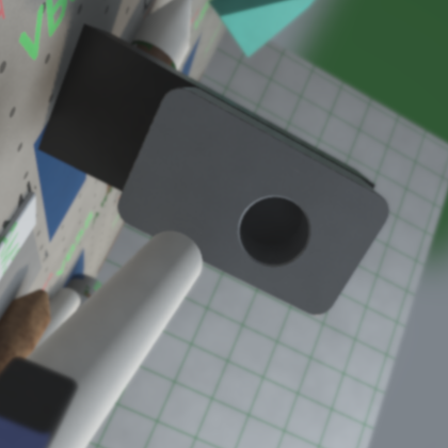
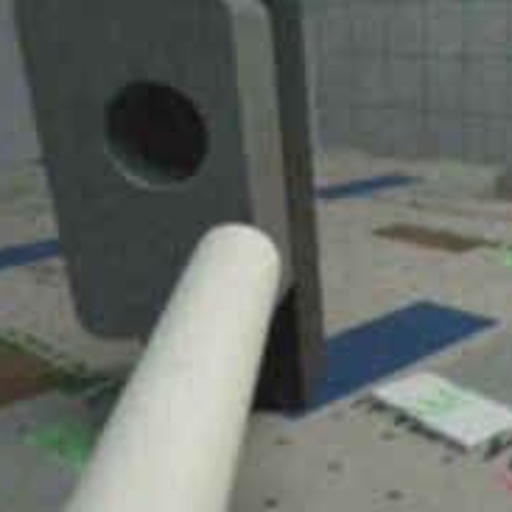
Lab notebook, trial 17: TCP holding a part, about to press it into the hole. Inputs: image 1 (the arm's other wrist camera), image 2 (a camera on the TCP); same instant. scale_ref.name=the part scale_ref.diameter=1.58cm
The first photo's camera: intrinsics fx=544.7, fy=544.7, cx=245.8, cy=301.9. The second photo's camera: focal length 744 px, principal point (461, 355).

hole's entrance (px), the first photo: (274, 232)
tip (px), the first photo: (173, 259)
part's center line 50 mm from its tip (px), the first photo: (95, 352)
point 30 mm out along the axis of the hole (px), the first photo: (280, 265)
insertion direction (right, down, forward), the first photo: [0.00, -0.37, 0.93]
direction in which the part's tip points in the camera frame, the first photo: [0.16, -0.41, 0.90]
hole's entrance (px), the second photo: (154, 136)
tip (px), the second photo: (237, 264)
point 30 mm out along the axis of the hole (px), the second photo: (83, 159)
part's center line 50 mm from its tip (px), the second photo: (184, 411)
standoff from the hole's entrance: 11.6 mm
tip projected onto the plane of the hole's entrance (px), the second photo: (253, 248)
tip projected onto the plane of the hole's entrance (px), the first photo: (178, 247)
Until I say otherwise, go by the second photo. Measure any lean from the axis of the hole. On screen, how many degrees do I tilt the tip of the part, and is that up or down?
7°, down
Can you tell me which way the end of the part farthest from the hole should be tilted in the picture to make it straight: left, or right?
Left
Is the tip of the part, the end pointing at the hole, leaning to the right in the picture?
No
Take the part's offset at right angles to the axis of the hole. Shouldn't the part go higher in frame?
Yes
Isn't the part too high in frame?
No
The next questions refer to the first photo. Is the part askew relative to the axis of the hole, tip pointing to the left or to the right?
right
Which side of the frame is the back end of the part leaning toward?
Left
